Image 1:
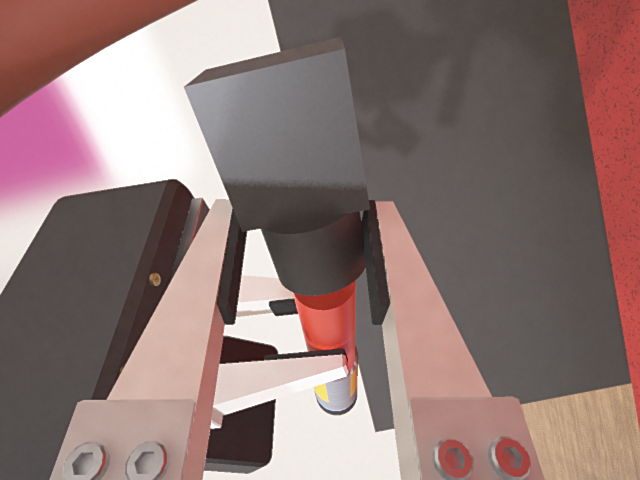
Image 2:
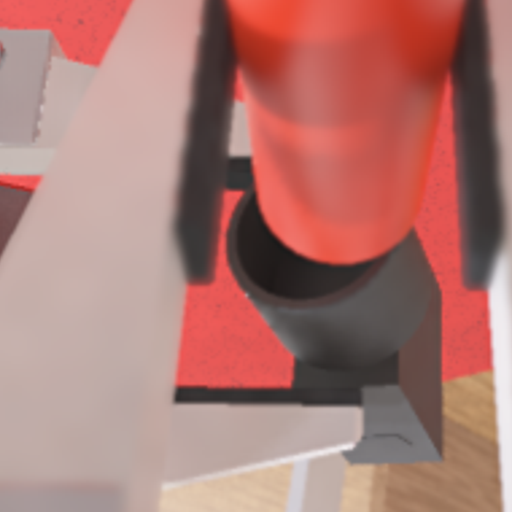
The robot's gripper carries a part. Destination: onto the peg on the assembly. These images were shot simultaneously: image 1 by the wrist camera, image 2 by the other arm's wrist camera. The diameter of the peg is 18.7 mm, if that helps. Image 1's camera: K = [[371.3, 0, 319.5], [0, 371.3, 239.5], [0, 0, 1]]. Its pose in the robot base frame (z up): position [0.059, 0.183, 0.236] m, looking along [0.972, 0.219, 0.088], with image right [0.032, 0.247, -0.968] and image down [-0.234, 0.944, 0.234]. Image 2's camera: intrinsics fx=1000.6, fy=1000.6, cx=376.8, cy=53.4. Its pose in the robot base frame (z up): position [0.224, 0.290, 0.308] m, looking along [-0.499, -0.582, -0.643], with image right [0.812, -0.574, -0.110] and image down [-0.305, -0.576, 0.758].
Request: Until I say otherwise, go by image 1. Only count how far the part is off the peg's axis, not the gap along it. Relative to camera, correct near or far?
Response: Far
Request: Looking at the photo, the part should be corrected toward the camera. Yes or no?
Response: No
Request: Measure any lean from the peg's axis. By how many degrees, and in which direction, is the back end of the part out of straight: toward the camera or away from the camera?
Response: 17°, away from the camera
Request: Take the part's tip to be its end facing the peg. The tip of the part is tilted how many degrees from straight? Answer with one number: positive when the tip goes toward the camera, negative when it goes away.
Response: +17°
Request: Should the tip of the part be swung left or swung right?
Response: It should be swung left.
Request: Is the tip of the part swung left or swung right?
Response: It's swung right.
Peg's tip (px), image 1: (323,281)
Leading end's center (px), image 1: (322,263)
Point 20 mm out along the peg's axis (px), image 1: (318,238)
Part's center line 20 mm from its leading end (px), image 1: (303,196)
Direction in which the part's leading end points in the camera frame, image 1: [0.21, 0.80, 0.57]
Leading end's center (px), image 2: (312,224)
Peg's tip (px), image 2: (341,183)
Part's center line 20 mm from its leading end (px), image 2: (353,295)
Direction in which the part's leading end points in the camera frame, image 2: [-0.24, -0.62, -0.75]
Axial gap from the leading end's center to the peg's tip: 14 mm
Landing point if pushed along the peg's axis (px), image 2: (310,178)
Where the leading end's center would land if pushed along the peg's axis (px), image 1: (325,291)
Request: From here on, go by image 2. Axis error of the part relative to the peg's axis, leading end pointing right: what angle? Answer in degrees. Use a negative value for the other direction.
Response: -16
